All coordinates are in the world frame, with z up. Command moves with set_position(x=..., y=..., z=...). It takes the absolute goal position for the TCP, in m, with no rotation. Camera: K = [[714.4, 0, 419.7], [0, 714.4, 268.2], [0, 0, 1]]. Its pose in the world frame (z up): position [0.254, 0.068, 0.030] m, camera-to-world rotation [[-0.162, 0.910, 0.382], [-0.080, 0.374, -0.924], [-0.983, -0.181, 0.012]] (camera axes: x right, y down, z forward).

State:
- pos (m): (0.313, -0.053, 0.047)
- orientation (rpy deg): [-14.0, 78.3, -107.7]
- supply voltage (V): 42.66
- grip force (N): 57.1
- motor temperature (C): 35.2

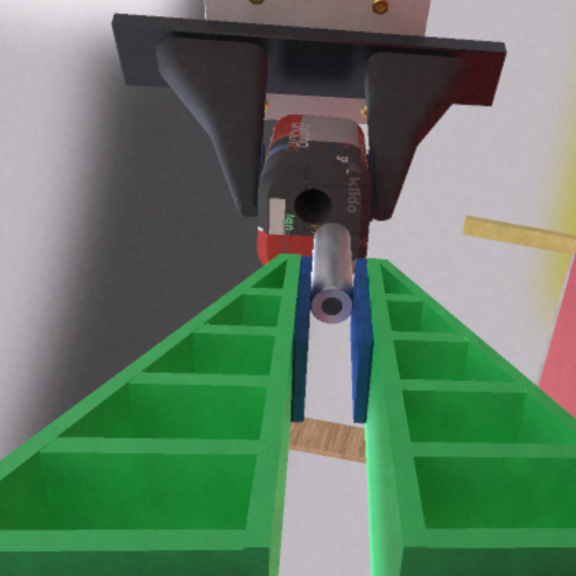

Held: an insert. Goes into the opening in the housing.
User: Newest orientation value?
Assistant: [-14.0, 78.3, -107.7]
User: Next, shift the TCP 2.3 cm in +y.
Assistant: set_position(x=0.313, y=-0.030, z=0.047)
